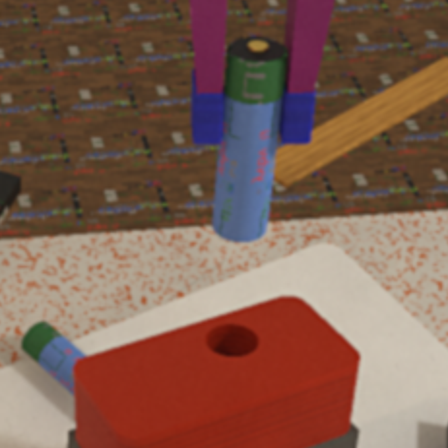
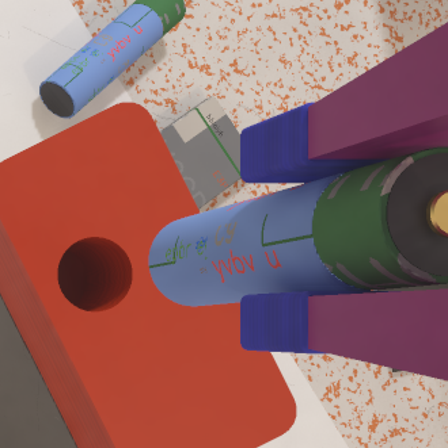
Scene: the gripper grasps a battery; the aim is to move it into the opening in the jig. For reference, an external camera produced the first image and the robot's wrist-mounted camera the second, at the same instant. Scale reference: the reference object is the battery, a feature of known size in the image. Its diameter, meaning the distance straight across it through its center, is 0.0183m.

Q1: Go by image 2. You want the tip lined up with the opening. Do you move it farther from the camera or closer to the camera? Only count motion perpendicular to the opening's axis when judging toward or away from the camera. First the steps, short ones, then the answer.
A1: Image 2: tip at [191, 261], opening at [95, 274]
Image 1: tip at [239, 227], opening at [232, 340]
Let g be the gap along the axis, d the offset away from image 2's camera, and s the offset downward in image 2
s ≈ 0.3 mm
In image 2 it looks 18.6 mm out along the axis: 0.36 g + 0.93 d = 18.6
In image 1 it looks 38.0 mm out along the axis: 0.79 g - 0.59 d - 0.15 s = 38.0
Solving: g = 48.9 mm, d = 1.1 mm
Answer: Closer

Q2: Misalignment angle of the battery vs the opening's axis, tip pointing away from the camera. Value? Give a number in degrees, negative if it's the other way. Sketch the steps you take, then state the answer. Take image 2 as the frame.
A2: If it were straight, the battery would be seen about 26° from end-on
It's seen about 28° from end-on
Its tail end leans 28 - 26 = 2° farther from the camera, so its tip points closer to the camera
Answer: -2

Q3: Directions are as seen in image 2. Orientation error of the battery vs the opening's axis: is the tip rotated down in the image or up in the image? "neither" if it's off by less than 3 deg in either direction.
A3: neither
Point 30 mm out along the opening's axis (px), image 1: [236, 272]
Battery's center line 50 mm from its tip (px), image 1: [253, 94]
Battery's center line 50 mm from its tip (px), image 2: [366, 229]
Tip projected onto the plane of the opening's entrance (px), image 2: [99, 274]
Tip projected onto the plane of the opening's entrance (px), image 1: [232, 342]

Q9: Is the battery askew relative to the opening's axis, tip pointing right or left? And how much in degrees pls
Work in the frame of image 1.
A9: Left, 2 deg
